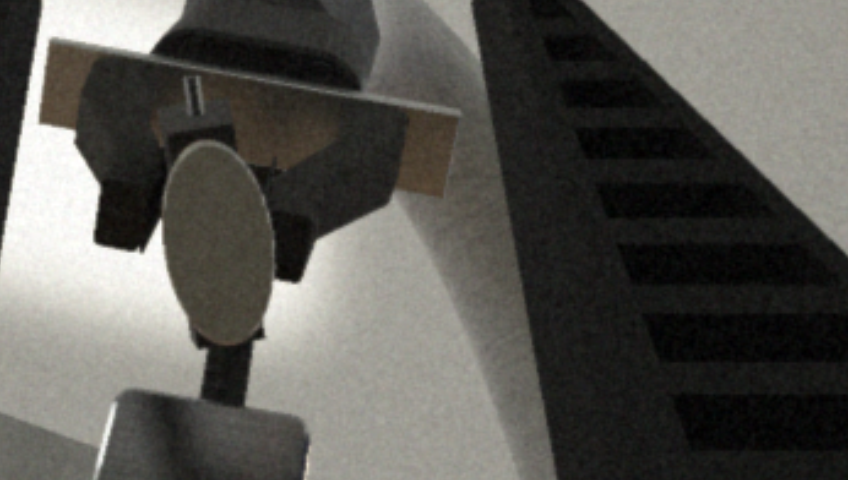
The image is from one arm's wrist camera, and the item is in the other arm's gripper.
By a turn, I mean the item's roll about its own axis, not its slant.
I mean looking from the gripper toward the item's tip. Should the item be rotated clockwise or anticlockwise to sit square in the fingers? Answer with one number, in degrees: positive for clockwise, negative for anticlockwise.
-19.1
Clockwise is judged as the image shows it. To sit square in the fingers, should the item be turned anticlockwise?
no
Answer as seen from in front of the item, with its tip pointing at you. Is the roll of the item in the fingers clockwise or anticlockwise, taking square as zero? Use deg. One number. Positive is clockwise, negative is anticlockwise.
-19.1
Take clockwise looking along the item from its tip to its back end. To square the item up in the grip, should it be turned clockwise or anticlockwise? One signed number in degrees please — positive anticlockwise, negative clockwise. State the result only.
-19.1
